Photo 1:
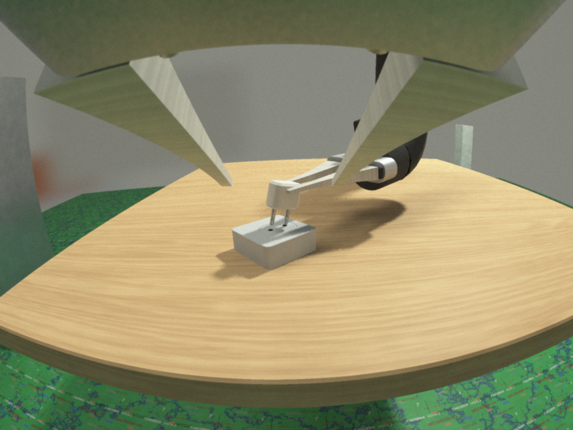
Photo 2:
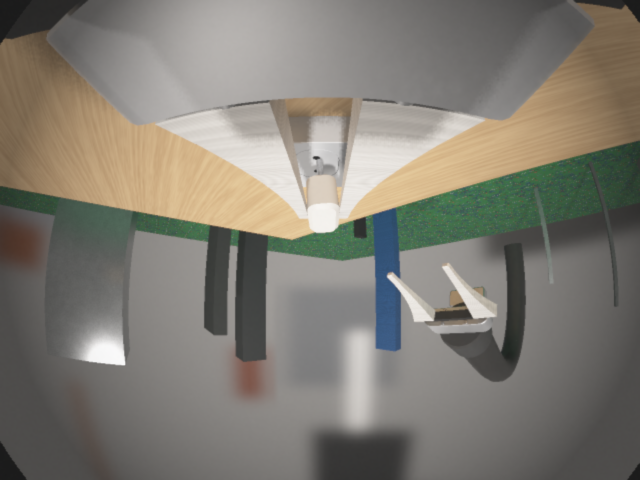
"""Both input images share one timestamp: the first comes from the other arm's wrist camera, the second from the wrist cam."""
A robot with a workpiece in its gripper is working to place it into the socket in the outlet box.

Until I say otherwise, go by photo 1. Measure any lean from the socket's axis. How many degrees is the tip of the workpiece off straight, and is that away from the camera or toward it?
4°, toward the camera
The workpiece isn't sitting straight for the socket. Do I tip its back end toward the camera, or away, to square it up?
Toward
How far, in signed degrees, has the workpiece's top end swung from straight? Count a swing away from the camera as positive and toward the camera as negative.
+4°
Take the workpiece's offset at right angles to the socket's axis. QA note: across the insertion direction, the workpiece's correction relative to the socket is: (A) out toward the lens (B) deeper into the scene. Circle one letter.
B
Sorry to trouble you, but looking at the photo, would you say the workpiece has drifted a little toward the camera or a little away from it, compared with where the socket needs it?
toward
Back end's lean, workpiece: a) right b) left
a
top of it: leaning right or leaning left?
right
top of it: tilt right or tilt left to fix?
left
